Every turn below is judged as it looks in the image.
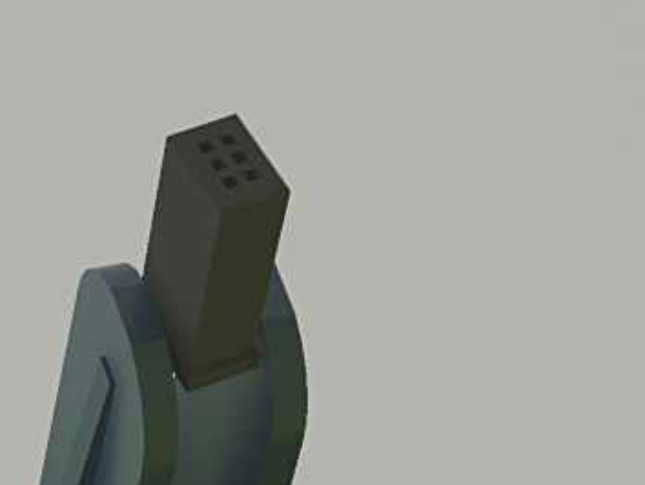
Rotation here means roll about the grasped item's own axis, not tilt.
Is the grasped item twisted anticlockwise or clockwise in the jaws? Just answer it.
anticlockwise
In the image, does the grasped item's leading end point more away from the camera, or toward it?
toward
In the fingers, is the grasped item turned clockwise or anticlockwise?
anticlockwise
